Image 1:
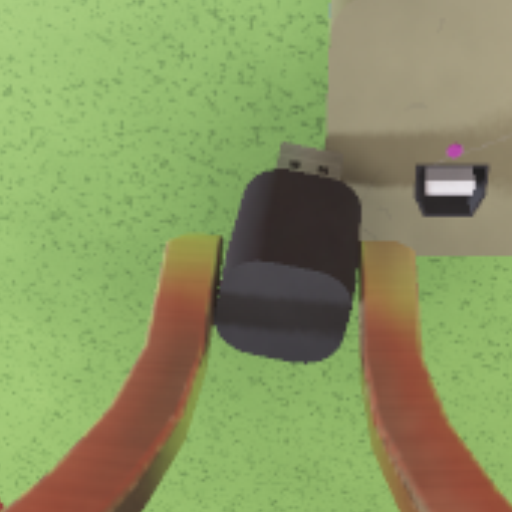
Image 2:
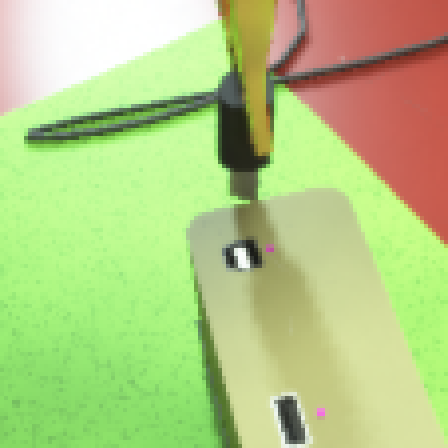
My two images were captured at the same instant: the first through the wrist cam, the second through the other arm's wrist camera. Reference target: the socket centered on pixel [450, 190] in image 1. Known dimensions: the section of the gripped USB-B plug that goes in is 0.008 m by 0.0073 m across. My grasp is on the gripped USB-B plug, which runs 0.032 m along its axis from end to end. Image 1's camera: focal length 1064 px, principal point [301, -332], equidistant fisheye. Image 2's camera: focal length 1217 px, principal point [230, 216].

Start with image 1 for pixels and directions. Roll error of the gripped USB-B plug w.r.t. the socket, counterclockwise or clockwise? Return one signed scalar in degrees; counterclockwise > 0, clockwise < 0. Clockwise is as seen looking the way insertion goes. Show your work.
Across its leading end, its midline runs from [276, 164] to [337, 176]
Matched to the socket, that would run from [276, 168] to [338, 172]
So it's rolled about 9° clockwise
So: -9
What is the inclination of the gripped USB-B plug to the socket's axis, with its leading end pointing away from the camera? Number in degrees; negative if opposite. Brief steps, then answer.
Leading end at [307, 170]
30 mm back along its center line: [284, 302]
If it were straight, that would be at [293, 326]
The difference has a component of 22.5 px toward the camera
At about 6.7 px/mm, that's 22.5 / 6.7 = 3.4 mm
Its tail end leans asin(3.4 / 30) = 7° that way, so its leading end points away from the camera
So: 7
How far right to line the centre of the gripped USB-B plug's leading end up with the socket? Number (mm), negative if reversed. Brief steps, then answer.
Leading end at [307, 170], socket at [450, 190]
Gap along the axis ≈ 2.4 mm
Pushed straight in, it lands at [308, 160]
Its miss has a component of 141.8 px left
Scale that way ≈ 7.65 px/mm
Offset = 141.8 / 7.65 = 18.5 mm
So: 18.5
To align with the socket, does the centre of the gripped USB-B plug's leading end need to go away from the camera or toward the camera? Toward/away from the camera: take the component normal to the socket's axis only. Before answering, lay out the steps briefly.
Image 1: leading end at [307, 170], socket at [450, 190]
Image 2: leading end at [242, 189], socket at [241, 255]
Let g be the gap along the axis, d the offset away from image 1's camera, and s the offset to the right in image 1
s ≈ -18.5 mm
In image 1 it looks -4.9 mm out along the axis: 0.6 g + 0.8 d + 0.09 s = -4.9
In image 2 it looks 16.3 mm out along the axis: 0.65 g - 0.16 d - 0.75 s = 16.3
Solving: g = 2.3 mm, d = -5.8 mm
So: Away
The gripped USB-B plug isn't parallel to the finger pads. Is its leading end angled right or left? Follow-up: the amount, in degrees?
Right, 3°
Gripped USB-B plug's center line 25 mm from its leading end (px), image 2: [245, 111]
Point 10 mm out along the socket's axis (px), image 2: [238, 227]
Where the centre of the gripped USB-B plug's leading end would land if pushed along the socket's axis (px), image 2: [242, 195]
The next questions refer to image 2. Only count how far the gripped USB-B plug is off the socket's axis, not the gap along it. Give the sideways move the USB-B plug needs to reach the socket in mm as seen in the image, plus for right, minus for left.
-1.8 mm
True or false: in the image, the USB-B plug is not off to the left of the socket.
True
